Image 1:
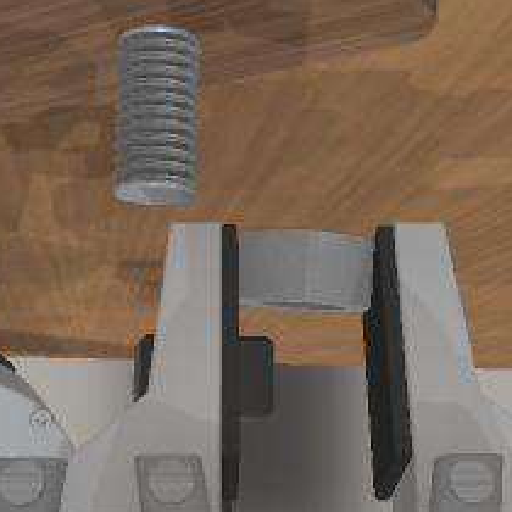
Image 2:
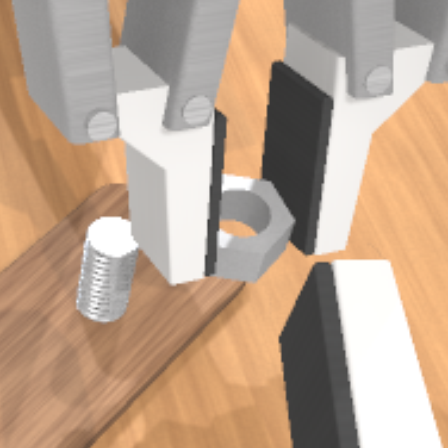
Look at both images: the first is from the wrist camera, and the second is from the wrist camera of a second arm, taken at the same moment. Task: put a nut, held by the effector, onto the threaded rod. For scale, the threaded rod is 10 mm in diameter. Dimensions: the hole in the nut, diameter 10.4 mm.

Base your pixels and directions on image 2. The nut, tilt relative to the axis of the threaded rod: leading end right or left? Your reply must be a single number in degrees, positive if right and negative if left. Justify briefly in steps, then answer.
Leading end at (231, 243)
10 mm back along its center line: (241, 206)
If it were straight, that would be at (243, 203)
The difference has a component of 0.7 px left
At about 6.03 px/mm, that's 0.7 / 6.03 = 0.1 mm
Its tail end leans asin(0.1 / 10) = 1° that way, so its leading end points right
=> 1

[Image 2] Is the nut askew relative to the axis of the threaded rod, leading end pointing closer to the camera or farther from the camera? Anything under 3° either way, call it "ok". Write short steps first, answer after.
If it were straight, the nut would be seen about 44° from end-on
It's seen about 39° from end-on
Its tail end leans 44 - 39 = 5° closer to the camera, so its leading end points farther from the camera
=> Farther

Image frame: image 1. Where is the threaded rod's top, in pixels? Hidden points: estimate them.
(154, 195)

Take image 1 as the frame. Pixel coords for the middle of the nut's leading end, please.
(305, 237)

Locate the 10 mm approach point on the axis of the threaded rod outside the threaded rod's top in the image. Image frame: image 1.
(152, 281)

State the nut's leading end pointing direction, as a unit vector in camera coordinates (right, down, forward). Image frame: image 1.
[0.07, -0.99, 0.10]

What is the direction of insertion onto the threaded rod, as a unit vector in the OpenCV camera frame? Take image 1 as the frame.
[0.01, -0.99, 0.17]

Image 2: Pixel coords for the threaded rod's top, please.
(113, 235)

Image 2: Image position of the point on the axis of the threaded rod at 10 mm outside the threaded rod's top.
(120, 195)

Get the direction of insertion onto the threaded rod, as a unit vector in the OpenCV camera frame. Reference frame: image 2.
[-0.06, 0.63, 0.78]

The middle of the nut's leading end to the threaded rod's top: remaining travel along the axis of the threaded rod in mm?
2.7 mm

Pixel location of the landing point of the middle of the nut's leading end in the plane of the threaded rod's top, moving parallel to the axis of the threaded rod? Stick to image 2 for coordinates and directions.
(228, 253)

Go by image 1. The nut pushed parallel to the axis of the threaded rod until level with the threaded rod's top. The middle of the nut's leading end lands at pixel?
(305, 215)
